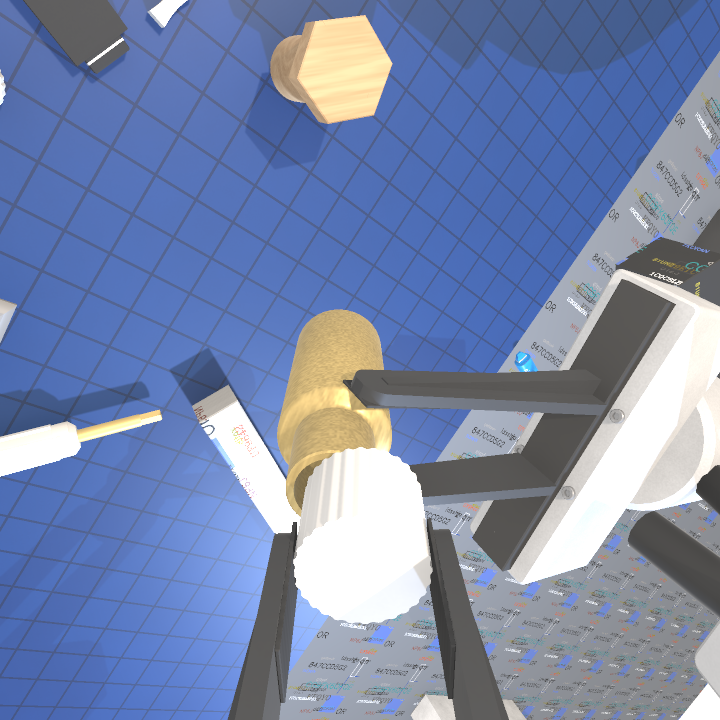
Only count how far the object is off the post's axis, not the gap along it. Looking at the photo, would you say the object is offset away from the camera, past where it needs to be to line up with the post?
Yes
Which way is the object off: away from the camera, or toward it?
away
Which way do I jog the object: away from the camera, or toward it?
toward
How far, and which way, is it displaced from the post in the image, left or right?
6.9 mm right
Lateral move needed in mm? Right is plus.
-6.9 mm
